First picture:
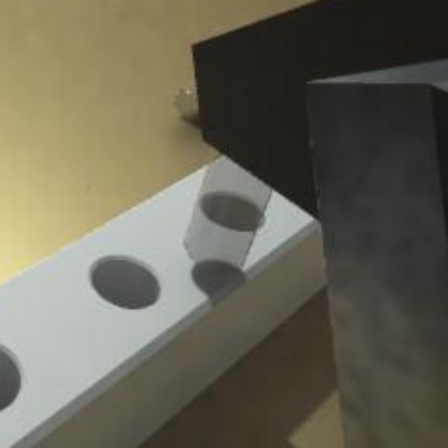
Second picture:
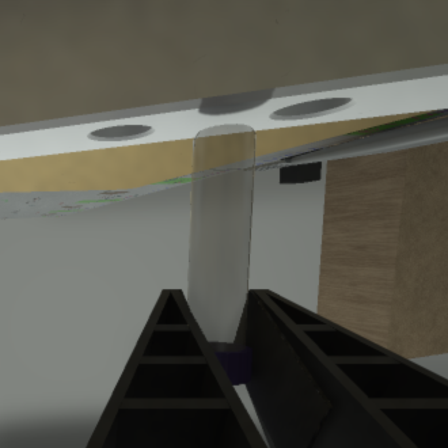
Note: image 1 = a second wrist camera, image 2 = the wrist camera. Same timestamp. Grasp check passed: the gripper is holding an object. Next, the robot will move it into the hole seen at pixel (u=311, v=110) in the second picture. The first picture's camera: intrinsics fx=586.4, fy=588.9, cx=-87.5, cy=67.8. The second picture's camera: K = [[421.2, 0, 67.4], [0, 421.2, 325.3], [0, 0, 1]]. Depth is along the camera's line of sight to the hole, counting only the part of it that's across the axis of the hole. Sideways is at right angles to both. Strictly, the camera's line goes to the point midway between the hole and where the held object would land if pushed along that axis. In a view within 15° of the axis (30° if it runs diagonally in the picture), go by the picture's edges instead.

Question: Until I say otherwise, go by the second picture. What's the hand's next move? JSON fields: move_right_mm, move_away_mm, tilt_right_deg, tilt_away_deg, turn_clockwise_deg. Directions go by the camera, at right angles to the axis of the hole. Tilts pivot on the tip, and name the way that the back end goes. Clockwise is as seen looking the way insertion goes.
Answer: {"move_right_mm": 14.7, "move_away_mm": 9.9, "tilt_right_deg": 1, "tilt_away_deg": 6, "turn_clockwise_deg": 0}
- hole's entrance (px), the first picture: (125, 280)
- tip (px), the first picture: (212, 254)
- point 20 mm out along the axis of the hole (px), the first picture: (135, 199)
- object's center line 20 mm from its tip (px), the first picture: (241, 174)
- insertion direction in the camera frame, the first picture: [0.06, 0.90, 0.42]
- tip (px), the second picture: (224, 133)
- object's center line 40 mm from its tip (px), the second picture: (214, 346)
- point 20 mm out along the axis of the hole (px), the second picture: (304, 218)
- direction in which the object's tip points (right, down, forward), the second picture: [0.00, -0.99, -0.12]
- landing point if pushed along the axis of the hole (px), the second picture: (224, 111)
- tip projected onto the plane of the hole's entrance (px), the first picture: (209, 268)
